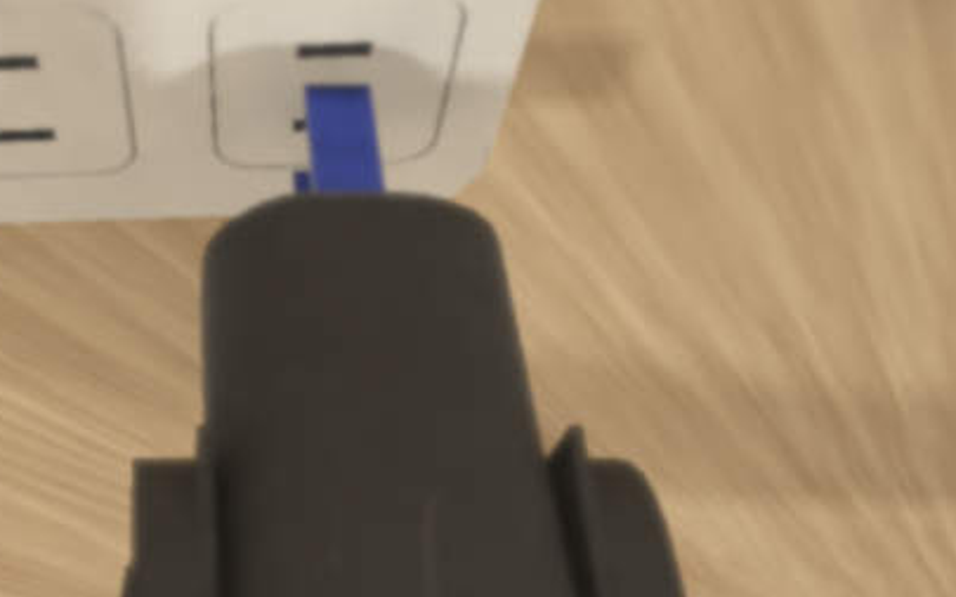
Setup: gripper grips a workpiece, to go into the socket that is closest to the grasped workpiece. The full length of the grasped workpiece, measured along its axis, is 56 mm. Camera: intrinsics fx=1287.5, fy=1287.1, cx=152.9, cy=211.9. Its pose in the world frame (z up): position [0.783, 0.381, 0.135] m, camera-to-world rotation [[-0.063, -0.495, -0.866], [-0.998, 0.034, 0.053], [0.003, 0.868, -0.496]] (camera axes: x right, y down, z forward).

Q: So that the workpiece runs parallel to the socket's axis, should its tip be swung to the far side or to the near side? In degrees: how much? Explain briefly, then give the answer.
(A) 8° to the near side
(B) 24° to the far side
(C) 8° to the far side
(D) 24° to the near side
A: Tip at (328, 131)
30 mm back along its center line: (358, 393)
If it were straight, that would be at (353, 416)
The difference has a component of 18.3 px to the near side
At about 4.18 px/mm, that's 18.3 / 4.18 = 4.4 mm
Its tail end leans asin(4.4 / 30) = 8° that way, so its tip points to the far side
Answer: A
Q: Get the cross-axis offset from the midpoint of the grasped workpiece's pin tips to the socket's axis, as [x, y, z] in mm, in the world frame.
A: [2.7, -0.2, 0.0]
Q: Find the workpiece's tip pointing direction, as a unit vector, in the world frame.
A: [-0.15, 0.01, -0.99]
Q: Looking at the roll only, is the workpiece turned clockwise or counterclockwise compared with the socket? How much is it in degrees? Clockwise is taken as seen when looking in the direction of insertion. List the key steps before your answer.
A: Across its tip, its midline runs from (297, 131) to (360, 131)
Matched to the socket, that would run from (297, 132) to (360, 129)
So it's rolled about 4° clockwise
Answer: 4° clockwise
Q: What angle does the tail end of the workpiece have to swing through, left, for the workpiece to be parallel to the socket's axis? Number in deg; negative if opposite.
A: +1
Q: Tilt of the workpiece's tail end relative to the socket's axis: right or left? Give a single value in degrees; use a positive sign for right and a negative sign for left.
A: +1
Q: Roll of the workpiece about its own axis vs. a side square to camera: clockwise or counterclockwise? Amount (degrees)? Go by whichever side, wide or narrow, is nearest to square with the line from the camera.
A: 10° clockwise
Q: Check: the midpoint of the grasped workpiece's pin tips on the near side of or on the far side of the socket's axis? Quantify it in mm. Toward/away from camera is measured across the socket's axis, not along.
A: 2.7 mm to the far side
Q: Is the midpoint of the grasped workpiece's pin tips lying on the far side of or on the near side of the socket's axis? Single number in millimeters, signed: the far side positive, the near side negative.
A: +2.7
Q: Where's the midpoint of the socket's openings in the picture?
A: (330, 88)
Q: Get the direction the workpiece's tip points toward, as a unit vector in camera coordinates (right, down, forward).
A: [0.00, -0.79, 0.62]
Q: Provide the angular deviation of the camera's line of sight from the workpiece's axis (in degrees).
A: 49
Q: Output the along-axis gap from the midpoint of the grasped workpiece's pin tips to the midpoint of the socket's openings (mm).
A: 3.2
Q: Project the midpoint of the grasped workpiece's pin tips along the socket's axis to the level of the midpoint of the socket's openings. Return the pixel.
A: (326, 104)
